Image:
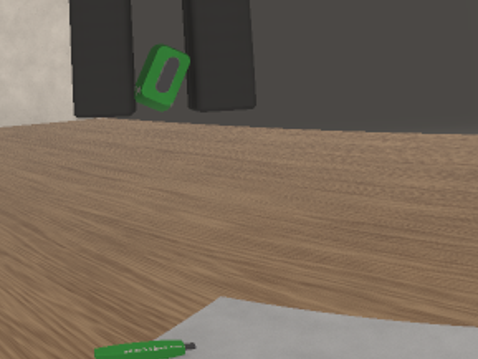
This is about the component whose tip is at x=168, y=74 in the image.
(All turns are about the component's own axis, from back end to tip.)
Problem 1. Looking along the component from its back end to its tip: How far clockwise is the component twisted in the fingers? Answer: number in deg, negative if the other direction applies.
-26
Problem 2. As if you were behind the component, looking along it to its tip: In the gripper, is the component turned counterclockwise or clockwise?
counterclockwise
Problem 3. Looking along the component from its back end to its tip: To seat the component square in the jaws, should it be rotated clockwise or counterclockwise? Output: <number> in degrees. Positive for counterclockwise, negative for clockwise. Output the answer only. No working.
-26
